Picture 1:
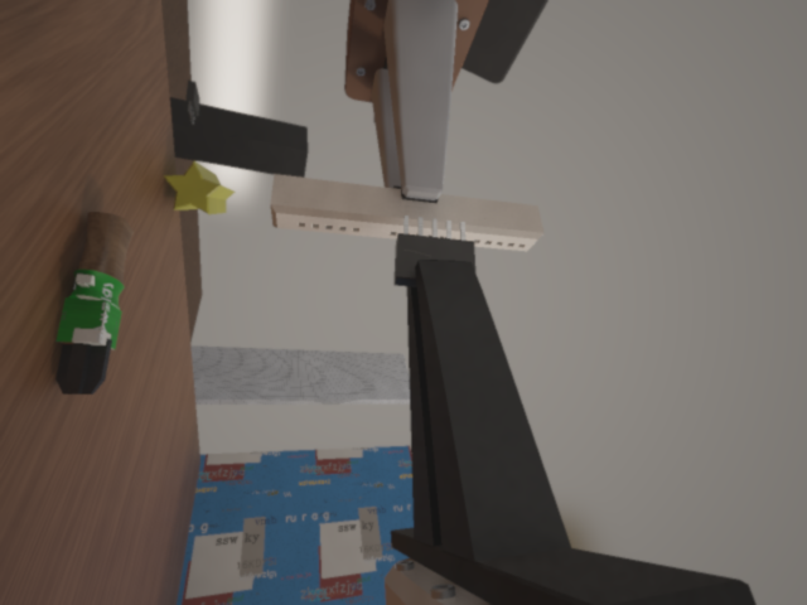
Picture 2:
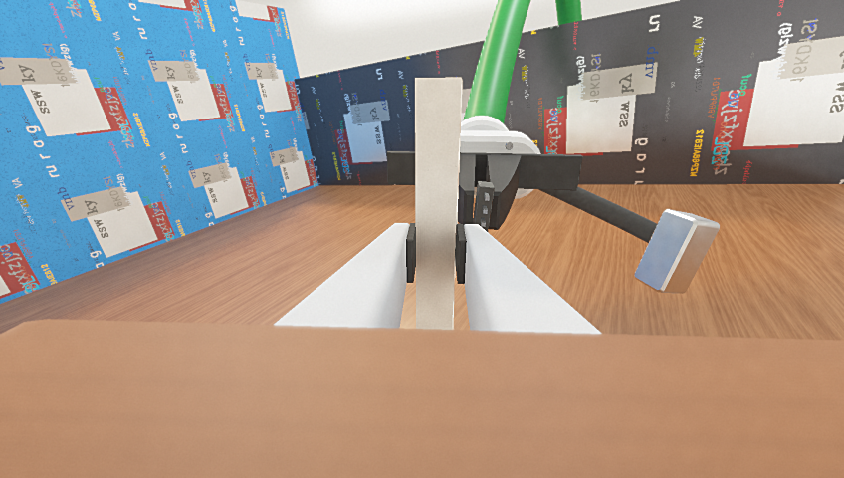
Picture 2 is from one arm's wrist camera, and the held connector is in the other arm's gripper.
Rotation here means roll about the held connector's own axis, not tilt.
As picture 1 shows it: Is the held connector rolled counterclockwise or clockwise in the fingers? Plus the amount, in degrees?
4.4 deg counterclockwise
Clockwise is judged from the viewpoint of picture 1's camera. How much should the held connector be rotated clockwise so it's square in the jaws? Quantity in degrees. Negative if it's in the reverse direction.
4.4
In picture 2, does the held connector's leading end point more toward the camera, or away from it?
Toward
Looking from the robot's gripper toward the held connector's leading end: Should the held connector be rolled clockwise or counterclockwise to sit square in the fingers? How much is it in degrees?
4.4 deg clockwise
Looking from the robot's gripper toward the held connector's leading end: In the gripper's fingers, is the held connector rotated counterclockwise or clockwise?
Counterclockwise
